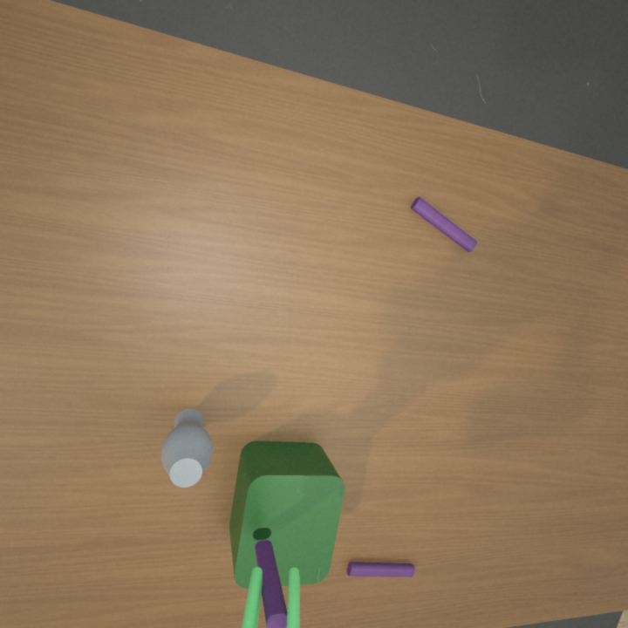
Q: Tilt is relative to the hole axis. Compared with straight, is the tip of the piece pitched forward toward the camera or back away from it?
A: The tip is pitched back away from the camera.
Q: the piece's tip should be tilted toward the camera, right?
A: yes
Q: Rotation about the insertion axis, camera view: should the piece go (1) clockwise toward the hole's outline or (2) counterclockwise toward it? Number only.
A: 1
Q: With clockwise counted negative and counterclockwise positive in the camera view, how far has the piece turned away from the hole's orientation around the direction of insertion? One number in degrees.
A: +6°
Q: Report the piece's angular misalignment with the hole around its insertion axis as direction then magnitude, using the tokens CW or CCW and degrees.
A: CCW 6
